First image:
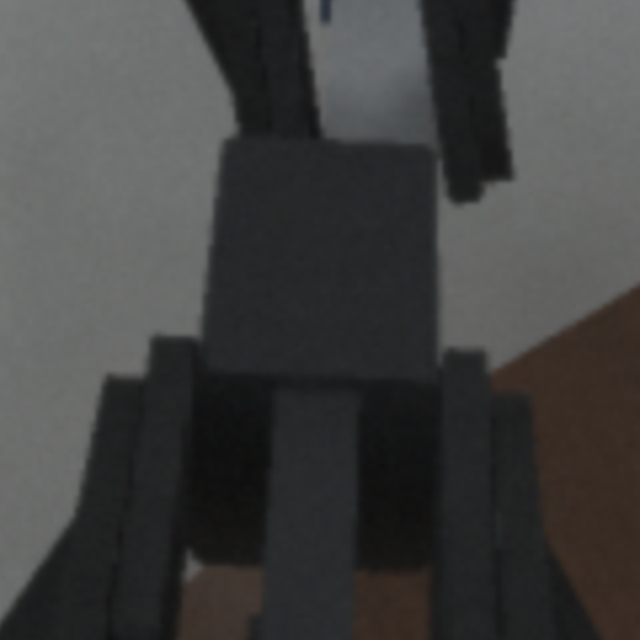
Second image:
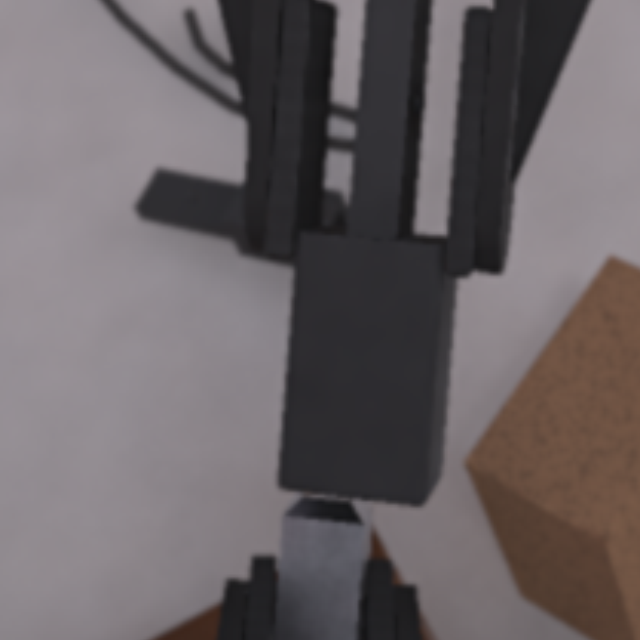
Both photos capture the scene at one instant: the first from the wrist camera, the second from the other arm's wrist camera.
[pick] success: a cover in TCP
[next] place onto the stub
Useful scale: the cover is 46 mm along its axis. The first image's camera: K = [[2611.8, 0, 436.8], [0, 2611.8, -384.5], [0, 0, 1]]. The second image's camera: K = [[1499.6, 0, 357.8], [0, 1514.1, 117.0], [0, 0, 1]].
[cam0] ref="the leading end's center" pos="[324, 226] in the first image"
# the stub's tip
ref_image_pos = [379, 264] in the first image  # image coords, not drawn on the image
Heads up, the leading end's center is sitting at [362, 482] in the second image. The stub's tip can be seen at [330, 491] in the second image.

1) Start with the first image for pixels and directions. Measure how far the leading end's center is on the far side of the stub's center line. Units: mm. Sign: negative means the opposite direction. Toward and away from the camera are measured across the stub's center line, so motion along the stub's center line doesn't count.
-4.1
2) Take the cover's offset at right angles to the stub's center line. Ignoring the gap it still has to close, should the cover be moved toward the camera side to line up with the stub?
No
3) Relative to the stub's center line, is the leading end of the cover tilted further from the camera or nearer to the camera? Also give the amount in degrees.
nearer, 4°
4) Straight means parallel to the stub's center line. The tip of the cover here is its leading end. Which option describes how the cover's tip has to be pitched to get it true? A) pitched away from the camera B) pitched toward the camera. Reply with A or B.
A
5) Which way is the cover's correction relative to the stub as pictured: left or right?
Right
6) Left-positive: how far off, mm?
3.4 mm
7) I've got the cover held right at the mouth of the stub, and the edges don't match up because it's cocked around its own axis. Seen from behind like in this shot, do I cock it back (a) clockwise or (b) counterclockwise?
b
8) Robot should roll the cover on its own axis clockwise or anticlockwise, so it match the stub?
anticlockwise
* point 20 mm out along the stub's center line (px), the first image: [374, 466]
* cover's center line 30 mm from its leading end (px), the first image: [307, 585]
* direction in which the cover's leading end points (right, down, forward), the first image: [-0.01, -0.39, 0.92]
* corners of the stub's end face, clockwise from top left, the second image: [310, 481], [357, 487], [351, 501], [303, 496]
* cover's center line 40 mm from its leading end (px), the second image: [398, 29]
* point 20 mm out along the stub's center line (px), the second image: [346, 274]
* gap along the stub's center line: 2.4 mm
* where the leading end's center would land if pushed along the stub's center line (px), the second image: [360, 509]
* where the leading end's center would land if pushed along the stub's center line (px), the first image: [325, 205]
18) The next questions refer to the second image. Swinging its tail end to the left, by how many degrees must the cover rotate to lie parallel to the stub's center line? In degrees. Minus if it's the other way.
0
